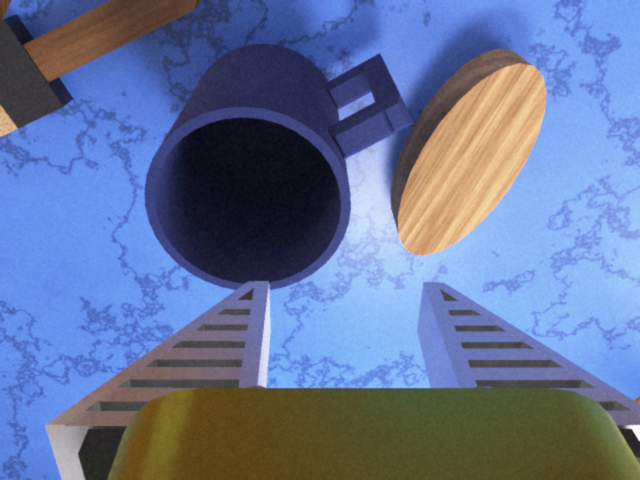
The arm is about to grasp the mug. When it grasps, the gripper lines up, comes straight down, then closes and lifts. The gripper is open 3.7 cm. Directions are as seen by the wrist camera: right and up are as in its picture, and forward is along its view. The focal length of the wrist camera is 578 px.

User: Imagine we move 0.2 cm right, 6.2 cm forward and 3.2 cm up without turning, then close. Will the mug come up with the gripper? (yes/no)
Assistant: yes
